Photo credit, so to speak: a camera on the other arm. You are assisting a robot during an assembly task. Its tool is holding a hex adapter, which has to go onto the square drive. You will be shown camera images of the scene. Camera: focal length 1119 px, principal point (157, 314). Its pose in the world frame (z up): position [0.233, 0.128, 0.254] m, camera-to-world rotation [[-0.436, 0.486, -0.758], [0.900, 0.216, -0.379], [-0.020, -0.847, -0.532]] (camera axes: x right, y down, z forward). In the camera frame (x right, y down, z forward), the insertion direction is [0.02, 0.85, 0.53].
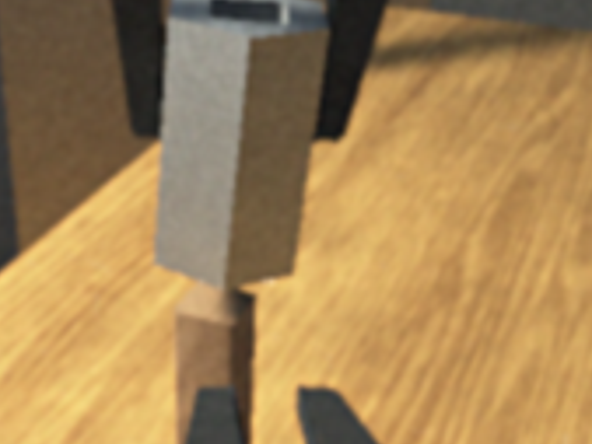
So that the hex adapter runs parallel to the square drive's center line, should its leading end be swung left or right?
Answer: Right

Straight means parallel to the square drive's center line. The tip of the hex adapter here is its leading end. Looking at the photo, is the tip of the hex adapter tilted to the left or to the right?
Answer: To the left.

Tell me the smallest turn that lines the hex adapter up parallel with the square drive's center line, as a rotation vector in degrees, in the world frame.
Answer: [4, 2, 0]

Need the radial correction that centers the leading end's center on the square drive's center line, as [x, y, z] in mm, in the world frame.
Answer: [3.7, 0.0, 0.0]

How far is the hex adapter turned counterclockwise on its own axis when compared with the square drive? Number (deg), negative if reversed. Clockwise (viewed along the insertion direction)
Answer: 23

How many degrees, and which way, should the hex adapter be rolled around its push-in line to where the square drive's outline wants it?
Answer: 23° clockwise.

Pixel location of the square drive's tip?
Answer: (215, 302)

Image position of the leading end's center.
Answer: (223, 252)

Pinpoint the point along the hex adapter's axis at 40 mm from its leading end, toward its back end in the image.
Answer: (244, 48)

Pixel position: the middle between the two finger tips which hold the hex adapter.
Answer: (237, 137)

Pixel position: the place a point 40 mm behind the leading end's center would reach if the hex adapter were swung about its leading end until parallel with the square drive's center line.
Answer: (226, 48)

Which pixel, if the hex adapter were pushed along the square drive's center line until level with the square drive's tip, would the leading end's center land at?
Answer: (223, 293)
